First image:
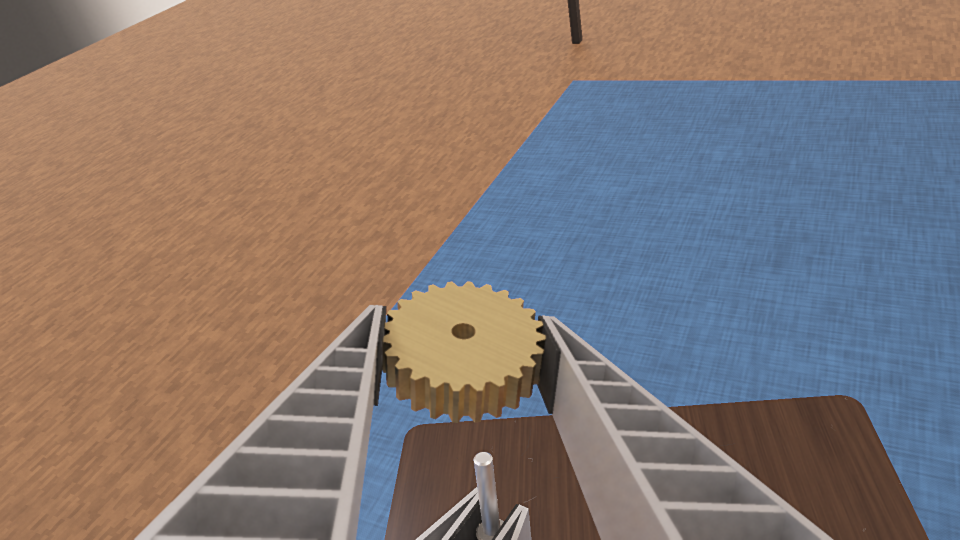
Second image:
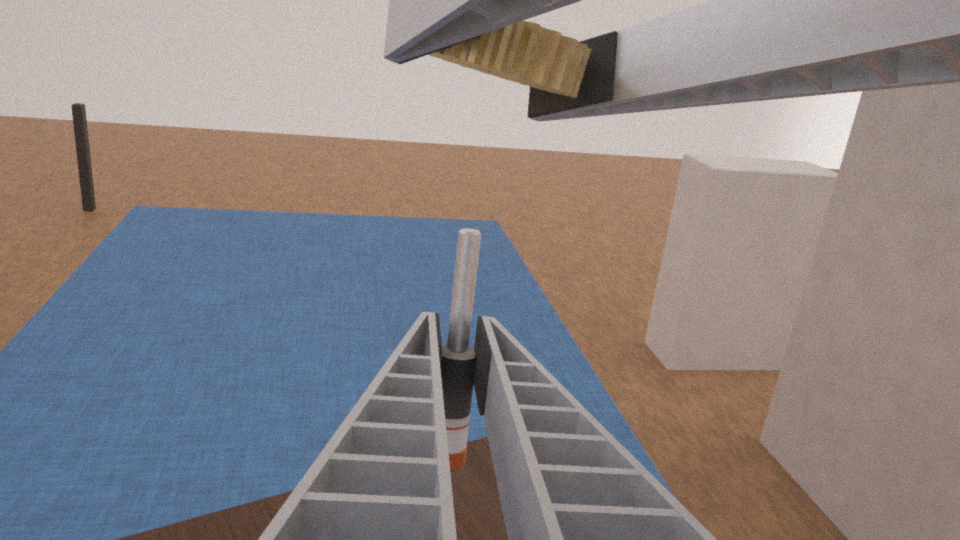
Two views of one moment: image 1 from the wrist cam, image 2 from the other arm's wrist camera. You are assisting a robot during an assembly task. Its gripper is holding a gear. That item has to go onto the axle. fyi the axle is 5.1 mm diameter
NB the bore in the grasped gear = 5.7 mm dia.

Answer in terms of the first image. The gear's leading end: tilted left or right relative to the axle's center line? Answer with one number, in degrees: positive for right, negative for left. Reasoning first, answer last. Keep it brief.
Leading end at (462, 362)
10 mm back along its center line: (463, 330)
If it were straight, that would be at (457, 328)
The difference has a component of 5.5 px right
At about 4.29 px/mm, that's 5.5 / 4.29 = 1.3 mm
Its back end leans asin(1.3 / 10) = 7° that way, so its leading end points left
Answer: -7
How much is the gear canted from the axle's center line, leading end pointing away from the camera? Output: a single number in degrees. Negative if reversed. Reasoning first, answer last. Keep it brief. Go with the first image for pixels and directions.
If it were straight, the gear would be seen about 53° from end-on
It's seen about 46° from end-on
Its back end leans 53 - 46 = 7° toward the camera, so its leading end points away from the camera
Answer: 7
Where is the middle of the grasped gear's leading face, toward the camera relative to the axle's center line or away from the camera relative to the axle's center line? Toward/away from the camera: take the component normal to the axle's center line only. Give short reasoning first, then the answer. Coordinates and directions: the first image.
The first image: leading end at (462, 362), axle at (482, 457)
The second image: leading end at (489, 71), axle at (470, 230)
Let g be the gap along the axis, d the offset away from the first image's camera, and s the offset to the right in the first image
s ≈ -2.1 mm
In the first image it looks 22.6 mm out along the axis: 0.71 g + 0.71 d + 0.01 s = 22.6
In the second image it looks 33.6 mm out along the axis: 0.98 g + 0.13 d + 0.12 s = 33.6
Solving: g = 35.0 mm, d = -3.1 mm
Answer: toward
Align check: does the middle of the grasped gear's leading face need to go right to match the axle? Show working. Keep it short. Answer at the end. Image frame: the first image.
Leading end at (462, 362), axle at (482, 457)
Gap along the axis ≈ 34.9 mm
Pushed straight on, it lands at (476, 466)
Its miss has a component of 7.8 px left
Scale that way ≈ 3.74 px/mm
Offset = 7.8 / 3.74 = 2.1 mm
Answer: yes
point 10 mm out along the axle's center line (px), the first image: (479, 429)
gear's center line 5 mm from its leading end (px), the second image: (496, 47)
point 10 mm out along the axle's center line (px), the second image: (474, 186)
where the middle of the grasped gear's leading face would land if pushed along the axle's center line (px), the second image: (471, 233)
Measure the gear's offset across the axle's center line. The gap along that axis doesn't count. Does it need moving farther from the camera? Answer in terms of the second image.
Yes.
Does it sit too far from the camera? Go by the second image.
No.
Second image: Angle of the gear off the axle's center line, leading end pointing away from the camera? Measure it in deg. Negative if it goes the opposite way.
0
